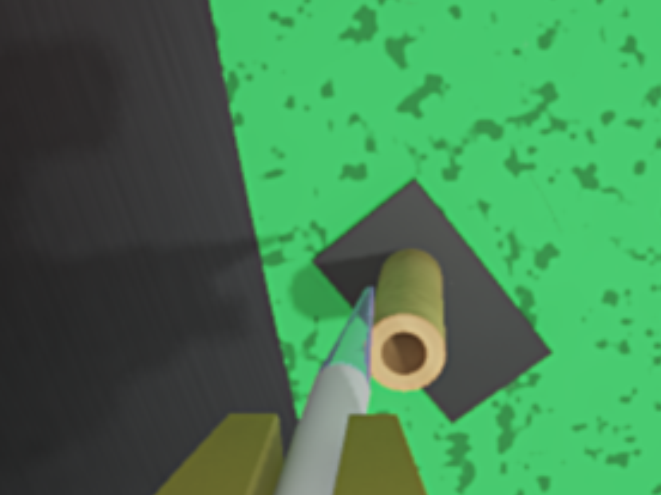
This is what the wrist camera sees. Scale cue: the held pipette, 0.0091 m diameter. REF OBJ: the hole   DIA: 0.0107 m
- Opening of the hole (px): [404, 353]
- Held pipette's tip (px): [369, 290]
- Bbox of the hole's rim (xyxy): [380, 331, 427, 375]
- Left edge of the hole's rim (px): [380, 349]
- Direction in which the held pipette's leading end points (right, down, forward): [0.03, -0.48, 0.87]
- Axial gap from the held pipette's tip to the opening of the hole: 1.01 cm
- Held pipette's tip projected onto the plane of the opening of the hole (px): [372, 278]
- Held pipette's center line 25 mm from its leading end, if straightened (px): [360, 328]

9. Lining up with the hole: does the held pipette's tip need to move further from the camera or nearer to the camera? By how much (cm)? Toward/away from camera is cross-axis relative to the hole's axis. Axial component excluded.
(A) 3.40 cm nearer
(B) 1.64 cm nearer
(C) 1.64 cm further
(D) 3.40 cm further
C

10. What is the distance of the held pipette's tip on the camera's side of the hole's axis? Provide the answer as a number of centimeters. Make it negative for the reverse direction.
+1.64

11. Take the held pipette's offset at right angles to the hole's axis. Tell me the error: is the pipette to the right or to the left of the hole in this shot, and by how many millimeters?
To the left, 9.6 millimeters

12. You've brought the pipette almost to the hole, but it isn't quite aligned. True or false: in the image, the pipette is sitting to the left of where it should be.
True

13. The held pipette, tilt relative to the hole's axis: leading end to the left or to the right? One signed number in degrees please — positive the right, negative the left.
+1

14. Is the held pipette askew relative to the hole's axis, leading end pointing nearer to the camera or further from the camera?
Nearer

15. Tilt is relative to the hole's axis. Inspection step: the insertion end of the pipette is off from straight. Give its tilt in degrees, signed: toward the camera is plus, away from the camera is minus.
4°
